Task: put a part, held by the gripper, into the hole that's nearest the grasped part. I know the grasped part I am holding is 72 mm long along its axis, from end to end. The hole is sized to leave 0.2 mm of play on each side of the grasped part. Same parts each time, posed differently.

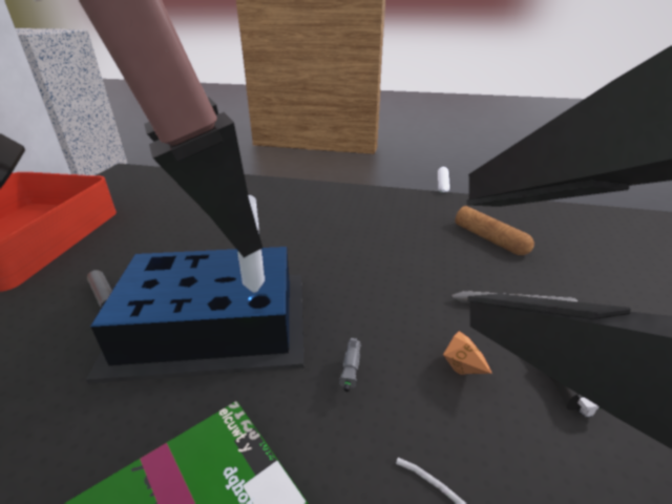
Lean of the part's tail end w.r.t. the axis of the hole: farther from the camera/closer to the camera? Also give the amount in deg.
closer, 4°
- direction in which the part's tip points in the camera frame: [-0.02, 0.81, 0.59]

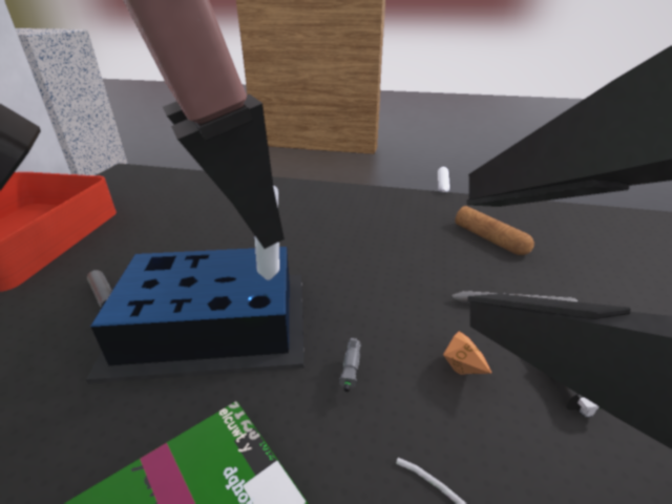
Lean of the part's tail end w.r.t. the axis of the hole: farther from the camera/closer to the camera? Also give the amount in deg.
closer, 10°
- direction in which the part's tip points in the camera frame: [-0.09, 0.74, 0.67]

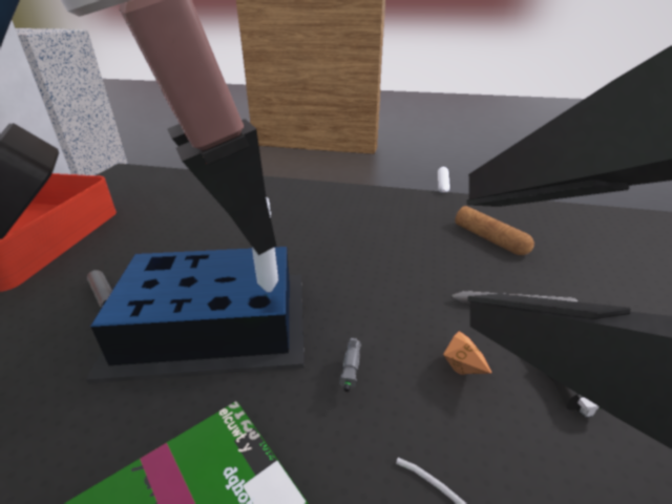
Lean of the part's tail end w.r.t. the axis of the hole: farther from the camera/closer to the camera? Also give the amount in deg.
farther, 1°
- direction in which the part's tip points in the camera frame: [0.02, 0.85, 0.53]

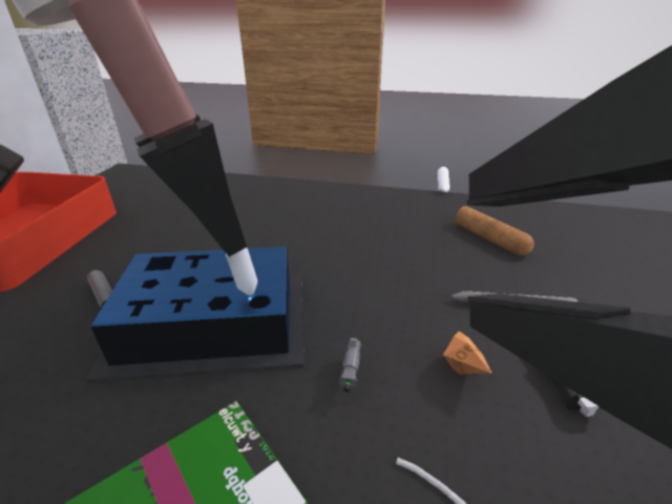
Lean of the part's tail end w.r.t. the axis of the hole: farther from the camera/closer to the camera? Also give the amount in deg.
farther, 4°
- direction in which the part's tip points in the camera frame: [0.16, 0.85, 0.51]

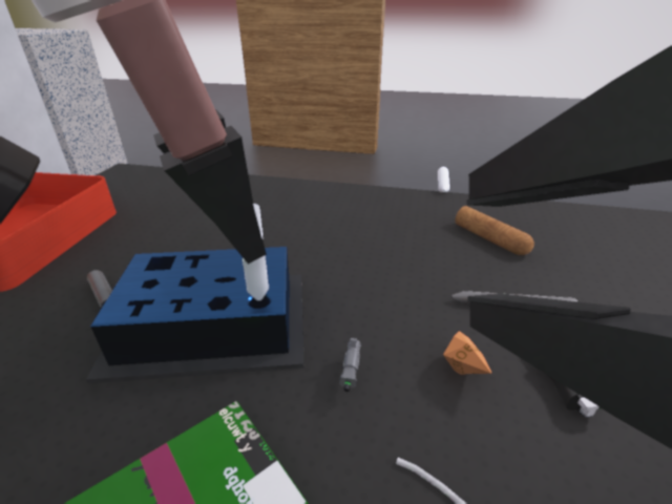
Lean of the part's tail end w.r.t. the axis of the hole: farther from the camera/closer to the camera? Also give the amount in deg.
farther, 1°
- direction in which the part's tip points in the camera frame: [0.00, 0.85, 0.53]

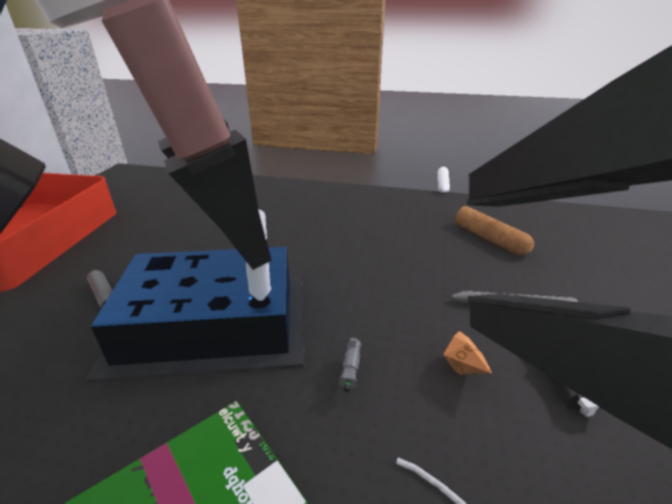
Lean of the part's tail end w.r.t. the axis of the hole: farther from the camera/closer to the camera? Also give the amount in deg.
closer, 6°
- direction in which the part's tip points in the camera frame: [-0.05, 0.79, 0.62]

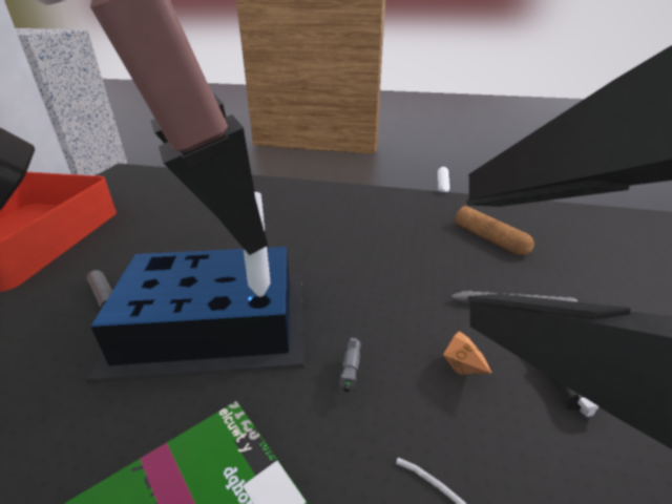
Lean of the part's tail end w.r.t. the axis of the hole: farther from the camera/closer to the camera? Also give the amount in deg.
farther, 8°
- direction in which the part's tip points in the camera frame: [0.02, 0.91, 0.42]

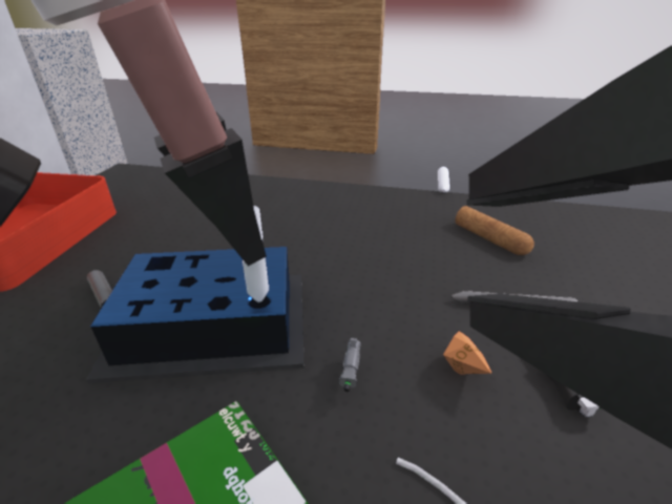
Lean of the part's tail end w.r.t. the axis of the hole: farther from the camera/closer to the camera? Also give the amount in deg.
0°
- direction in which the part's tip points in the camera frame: [0.00, 0.84, 0.54]
